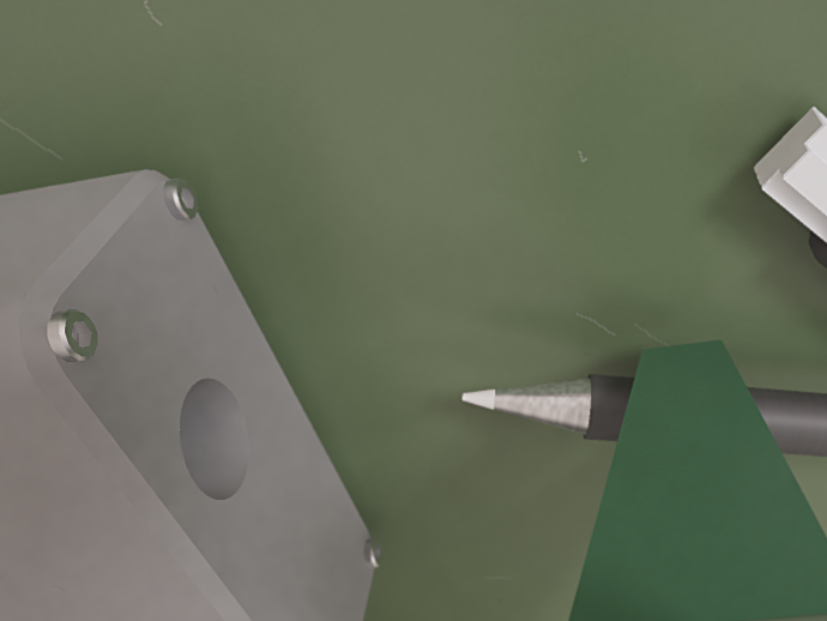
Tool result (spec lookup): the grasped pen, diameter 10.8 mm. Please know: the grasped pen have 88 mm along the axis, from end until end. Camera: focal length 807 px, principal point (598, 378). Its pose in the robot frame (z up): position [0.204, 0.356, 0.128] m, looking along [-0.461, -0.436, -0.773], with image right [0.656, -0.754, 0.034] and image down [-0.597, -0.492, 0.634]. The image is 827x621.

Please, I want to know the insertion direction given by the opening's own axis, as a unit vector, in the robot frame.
[-0.77, 0.64, 0.00]

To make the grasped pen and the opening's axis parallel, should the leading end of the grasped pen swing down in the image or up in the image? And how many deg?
down, 13°

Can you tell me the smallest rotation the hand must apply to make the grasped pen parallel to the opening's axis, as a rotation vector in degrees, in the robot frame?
[0, 0, 17]

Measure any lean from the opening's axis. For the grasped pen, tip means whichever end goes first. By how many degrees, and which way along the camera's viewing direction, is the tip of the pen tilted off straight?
11° toward the camera

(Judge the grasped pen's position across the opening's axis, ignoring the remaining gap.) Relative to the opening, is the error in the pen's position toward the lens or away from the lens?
Away from the lens

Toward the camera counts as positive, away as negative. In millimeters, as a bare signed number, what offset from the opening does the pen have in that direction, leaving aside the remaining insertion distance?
-18

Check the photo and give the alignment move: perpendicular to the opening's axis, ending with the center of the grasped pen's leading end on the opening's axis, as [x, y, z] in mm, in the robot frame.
[6.8, 8.2, 14.3]

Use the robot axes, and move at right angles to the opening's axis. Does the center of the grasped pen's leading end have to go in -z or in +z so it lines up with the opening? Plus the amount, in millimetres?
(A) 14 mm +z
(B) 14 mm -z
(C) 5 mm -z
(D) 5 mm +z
A

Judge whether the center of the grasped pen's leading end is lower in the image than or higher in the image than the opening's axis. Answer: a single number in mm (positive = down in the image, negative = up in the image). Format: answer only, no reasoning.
-1

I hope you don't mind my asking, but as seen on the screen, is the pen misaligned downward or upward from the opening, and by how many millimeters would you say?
Upward, 1 mm

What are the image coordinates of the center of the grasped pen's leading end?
(463, 396)

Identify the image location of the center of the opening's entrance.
(216, 438)

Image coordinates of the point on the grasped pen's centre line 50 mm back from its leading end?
(761, 420)

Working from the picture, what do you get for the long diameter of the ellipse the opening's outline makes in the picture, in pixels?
122 px

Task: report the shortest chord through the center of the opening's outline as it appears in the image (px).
68 px

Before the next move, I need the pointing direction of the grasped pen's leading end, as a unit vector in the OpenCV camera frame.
[-0.99, -0.08, -0.12]

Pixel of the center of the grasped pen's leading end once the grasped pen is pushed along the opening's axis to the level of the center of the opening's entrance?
(275, 424)
